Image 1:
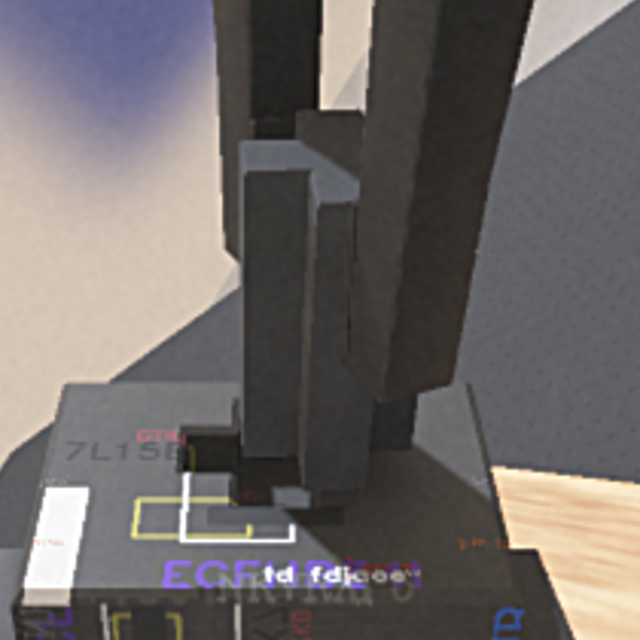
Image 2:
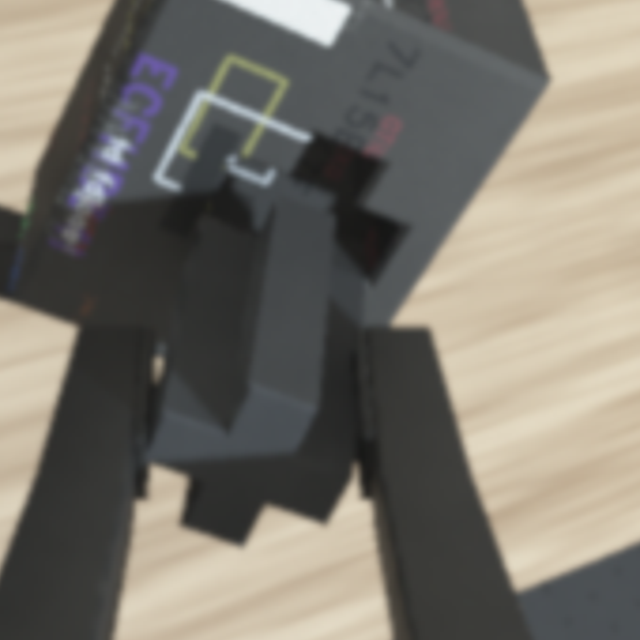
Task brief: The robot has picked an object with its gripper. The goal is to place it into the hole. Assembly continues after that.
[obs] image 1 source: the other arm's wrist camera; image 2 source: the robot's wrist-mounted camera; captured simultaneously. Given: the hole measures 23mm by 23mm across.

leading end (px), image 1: [324, 437]
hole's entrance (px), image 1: [273, 448]
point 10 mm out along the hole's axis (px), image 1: [273, 382]
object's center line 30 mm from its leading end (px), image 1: [336, 227]
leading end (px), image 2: [274, 270]
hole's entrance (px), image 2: [304, 223]
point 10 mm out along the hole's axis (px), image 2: [307, 268]
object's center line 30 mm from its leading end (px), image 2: [253, 418]
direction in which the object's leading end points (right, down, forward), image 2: [0.09, -0.55, 0.83]
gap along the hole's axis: 2 mm
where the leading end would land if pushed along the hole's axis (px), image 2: [274, 259]
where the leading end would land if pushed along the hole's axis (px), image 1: [323, 453]

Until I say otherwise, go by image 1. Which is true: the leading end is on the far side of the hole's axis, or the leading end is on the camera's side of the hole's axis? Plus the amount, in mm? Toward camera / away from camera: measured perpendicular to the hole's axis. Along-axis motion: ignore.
camera's side, 1 mm

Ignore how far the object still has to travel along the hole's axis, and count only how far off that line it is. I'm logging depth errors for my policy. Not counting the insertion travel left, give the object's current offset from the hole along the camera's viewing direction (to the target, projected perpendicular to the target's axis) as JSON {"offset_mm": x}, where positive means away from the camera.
{"offset_mm": -1}

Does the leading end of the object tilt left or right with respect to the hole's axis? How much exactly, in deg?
left, 1 degree

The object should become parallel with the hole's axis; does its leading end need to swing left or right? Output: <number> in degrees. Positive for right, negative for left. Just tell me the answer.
1

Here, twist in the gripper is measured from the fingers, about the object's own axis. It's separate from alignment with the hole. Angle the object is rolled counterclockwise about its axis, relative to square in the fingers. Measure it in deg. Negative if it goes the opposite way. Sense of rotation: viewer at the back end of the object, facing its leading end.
-21

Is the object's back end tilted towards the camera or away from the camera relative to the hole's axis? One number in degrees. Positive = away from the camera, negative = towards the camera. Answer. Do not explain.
-6

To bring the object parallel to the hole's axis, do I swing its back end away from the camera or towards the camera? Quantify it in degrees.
away, 6 degrees

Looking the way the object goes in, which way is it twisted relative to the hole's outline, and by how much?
Counterclockwise, 5°

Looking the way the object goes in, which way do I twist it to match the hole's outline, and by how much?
Clockwise, 5°

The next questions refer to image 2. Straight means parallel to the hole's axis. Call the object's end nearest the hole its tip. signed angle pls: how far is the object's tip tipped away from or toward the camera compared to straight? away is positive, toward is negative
+2°

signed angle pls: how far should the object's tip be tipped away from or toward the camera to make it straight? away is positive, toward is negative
-2°
